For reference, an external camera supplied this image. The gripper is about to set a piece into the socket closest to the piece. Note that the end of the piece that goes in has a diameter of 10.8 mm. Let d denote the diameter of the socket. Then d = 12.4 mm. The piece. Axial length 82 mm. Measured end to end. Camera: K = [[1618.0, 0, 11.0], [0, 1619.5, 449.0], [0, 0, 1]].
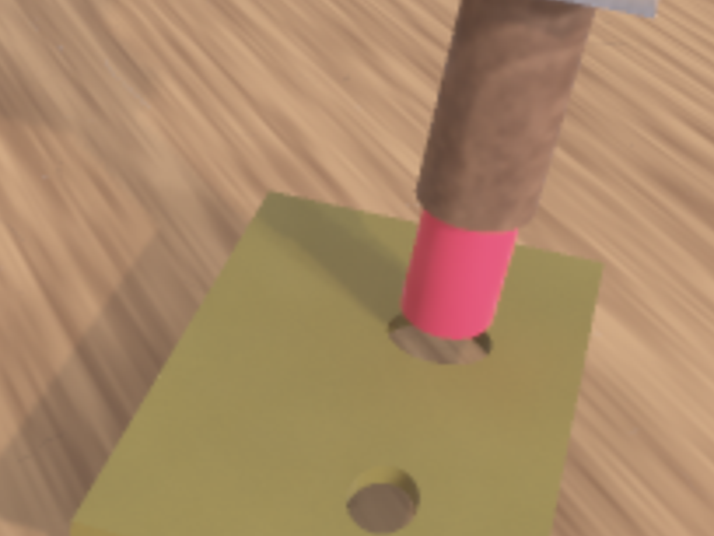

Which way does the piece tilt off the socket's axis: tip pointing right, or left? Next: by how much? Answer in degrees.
left, 1.2°
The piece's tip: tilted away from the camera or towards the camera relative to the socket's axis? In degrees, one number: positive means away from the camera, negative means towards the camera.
5.1
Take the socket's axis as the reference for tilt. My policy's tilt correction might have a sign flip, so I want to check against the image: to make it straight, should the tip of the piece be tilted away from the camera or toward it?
The tip should be tilted toward the camera.
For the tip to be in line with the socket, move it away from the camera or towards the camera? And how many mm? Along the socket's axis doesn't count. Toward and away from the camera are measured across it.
towards, 0.6 mm
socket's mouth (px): (439, 336)
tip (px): (445, 312)
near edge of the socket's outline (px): (433, 362)
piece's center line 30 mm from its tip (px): (506, 85)
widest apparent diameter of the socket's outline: 106 px
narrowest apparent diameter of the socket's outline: 52 px
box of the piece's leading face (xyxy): [401, 287, 489, 339]
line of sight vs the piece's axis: 55.7°
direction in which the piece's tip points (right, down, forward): [-0.04, 0.75, 0.66]
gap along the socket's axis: 3.0 mm
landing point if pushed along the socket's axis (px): (440, 334)
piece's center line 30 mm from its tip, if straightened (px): (502, 73)
